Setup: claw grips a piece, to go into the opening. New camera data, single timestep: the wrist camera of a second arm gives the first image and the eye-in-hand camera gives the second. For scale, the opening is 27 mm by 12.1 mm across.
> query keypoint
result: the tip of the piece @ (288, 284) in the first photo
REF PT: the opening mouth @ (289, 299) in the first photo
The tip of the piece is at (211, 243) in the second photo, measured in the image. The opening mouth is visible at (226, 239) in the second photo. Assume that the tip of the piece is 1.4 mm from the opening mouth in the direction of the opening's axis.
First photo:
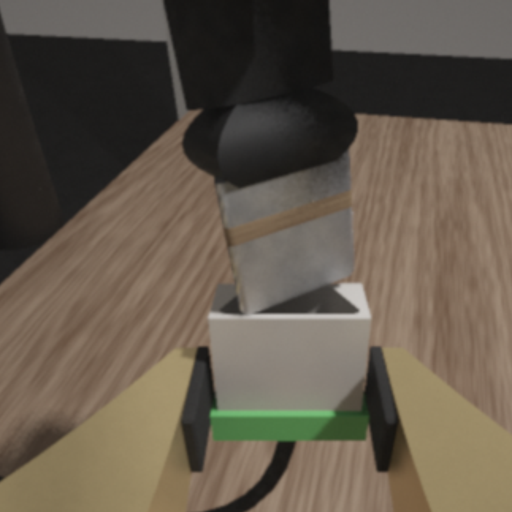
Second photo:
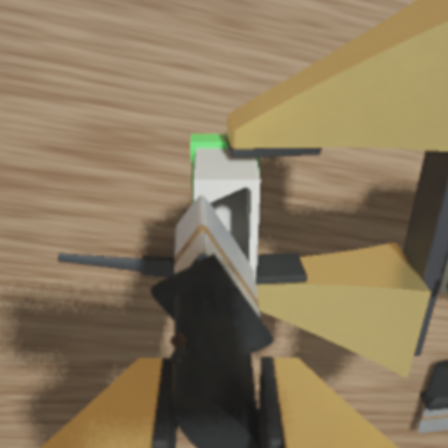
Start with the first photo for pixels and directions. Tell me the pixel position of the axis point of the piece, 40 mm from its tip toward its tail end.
(258, 54)

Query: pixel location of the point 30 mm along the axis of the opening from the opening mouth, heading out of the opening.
(289, 135)

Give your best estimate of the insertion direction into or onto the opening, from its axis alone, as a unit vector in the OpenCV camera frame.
[0.00, 0.82, 0.58]

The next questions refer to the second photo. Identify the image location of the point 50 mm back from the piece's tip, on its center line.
(218, 390)

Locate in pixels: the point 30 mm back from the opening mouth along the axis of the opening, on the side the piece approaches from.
(228, 303)

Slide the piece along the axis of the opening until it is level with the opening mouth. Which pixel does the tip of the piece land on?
(211, 240)

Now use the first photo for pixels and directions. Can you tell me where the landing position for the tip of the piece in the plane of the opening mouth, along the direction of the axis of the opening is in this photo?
(288, 291)

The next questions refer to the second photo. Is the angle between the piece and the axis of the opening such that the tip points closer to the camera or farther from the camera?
Closer

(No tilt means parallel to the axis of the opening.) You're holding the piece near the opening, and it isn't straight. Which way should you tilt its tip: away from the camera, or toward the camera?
away

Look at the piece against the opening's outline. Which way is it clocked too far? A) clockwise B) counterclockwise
B

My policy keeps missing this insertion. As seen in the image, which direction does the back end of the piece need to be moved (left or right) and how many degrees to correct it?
Left, 1.7 degrees

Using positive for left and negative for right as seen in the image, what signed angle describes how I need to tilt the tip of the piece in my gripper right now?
-1.7°

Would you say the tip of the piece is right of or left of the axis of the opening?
Left

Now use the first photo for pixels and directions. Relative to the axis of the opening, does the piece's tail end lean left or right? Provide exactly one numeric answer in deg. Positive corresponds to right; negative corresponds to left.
-6.7

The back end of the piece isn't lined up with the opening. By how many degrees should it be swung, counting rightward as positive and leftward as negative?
+6.7°
